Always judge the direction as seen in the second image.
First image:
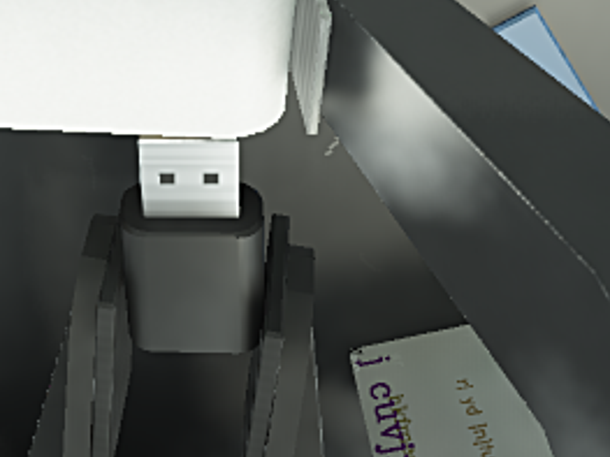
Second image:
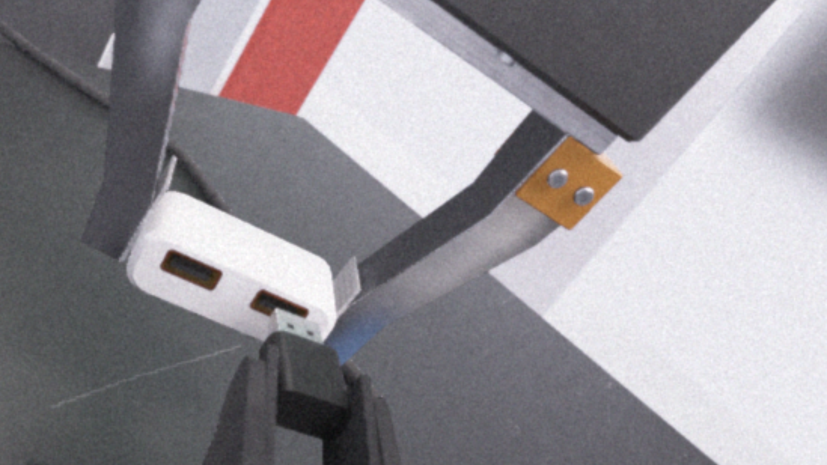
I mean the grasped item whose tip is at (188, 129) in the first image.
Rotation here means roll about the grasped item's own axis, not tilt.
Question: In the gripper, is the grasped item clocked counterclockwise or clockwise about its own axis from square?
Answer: clockwise

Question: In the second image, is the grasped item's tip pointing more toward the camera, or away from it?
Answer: away

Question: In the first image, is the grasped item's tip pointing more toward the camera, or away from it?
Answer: toward
